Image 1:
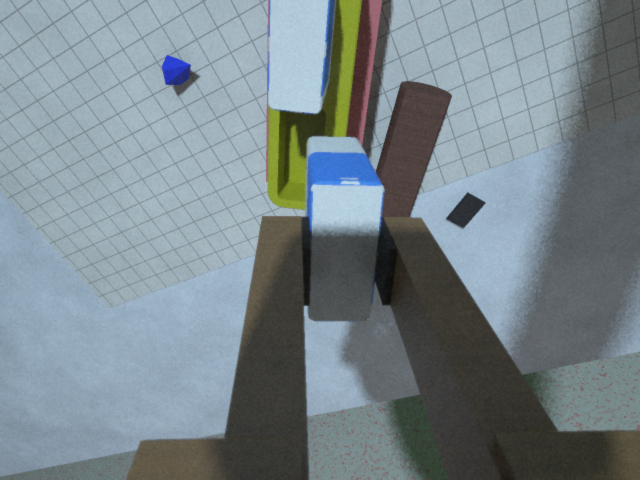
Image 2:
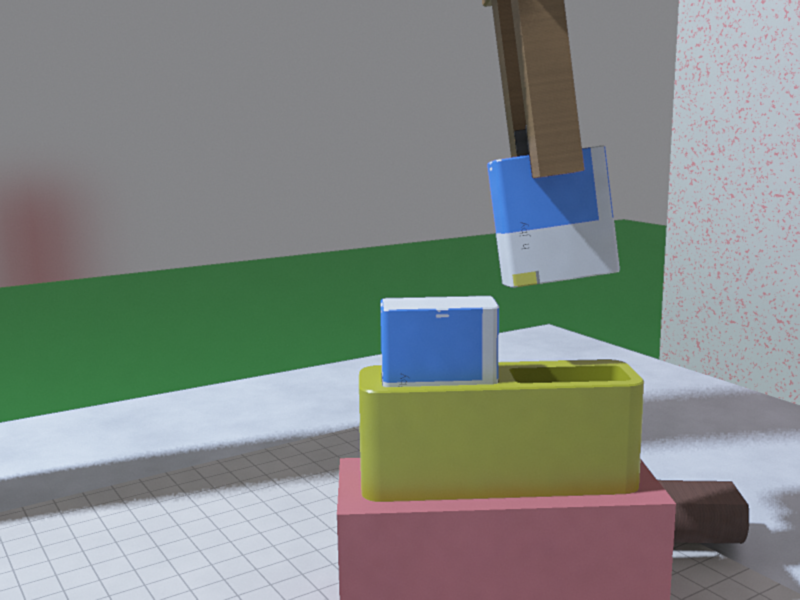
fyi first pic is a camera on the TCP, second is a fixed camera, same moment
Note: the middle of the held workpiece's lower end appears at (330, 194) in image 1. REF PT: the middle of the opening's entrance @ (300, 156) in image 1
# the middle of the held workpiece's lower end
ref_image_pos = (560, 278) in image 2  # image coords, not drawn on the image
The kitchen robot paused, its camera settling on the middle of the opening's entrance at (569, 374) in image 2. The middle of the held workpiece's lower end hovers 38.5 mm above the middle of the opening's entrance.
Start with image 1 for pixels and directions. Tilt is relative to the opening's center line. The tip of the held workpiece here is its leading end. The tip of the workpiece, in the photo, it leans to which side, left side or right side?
left
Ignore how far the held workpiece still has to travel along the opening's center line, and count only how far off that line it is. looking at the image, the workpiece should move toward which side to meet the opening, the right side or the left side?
the left side
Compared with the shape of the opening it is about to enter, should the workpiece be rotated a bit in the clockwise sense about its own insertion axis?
Yes
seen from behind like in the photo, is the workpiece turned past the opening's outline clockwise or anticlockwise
anticlockwise
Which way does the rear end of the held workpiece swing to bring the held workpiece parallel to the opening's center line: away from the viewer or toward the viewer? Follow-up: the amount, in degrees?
away, 8°
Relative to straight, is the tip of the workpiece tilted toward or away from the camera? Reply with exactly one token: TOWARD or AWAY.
AWAY
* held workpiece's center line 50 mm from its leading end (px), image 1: (342, 251)
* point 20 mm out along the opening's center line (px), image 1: (294, 173)
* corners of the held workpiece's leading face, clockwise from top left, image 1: (308, 137), (358, 138), (350, 245), (305, 245)
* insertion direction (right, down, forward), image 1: [0.09, -0.54, 0.84]
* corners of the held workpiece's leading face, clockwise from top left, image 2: (503, 284), (605, 269), (619, 271), (512, 287)
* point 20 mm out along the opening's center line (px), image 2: (570, 329)
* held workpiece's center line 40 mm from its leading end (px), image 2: (549, 187)
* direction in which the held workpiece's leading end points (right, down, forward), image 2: [0.14, 0.99, 0.10]
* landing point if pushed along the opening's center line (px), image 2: (558, 362)
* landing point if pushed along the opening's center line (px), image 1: (336, 159)
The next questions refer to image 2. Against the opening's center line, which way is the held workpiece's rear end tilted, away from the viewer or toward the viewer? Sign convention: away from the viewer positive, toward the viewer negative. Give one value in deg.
6
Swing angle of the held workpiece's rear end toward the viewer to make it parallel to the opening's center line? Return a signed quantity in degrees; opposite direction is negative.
6
